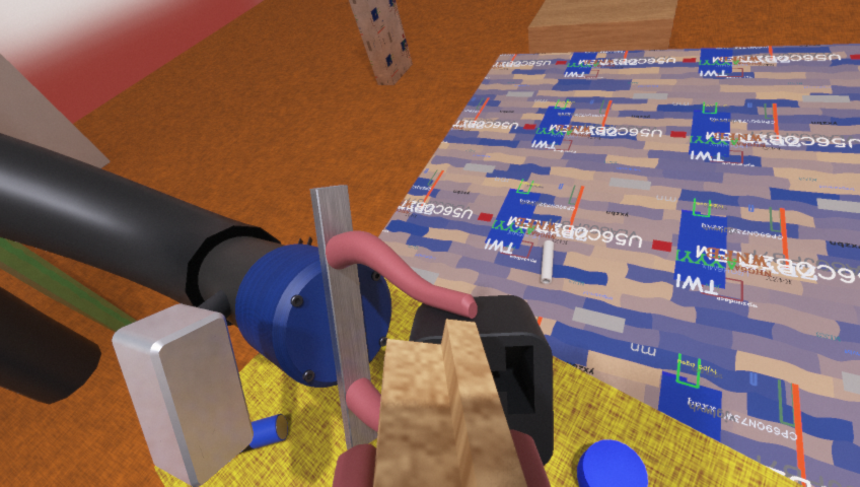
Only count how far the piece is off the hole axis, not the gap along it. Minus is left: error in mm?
-18 mm
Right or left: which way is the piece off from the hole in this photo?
It's off to the left.
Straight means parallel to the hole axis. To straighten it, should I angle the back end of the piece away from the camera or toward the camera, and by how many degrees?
Toward the camera, 7 degrees
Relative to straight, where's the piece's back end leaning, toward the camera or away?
It's leaning away from the camera.
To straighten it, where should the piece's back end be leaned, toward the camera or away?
It should be leaned toward the camera.
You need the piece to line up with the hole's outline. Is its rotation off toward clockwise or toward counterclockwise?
It's off toward clockwise.
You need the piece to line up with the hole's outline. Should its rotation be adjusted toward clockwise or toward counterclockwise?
It should be adjusted toward counterclockwise.
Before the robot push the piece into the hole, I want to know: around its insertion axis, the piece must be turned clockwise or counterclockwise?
Counterclockwise
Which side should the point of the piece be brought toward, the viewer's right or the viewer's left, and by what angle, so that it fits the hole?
The viewer's right, 6°
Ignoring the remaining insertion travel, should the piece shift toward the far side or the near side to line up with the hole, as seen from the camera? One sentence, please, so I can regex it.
It should shift toward the far side.
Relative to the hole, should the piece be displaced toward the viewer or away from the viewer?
Away from the viewer
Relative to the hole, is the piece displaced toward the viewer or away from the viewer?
Toward the viewer
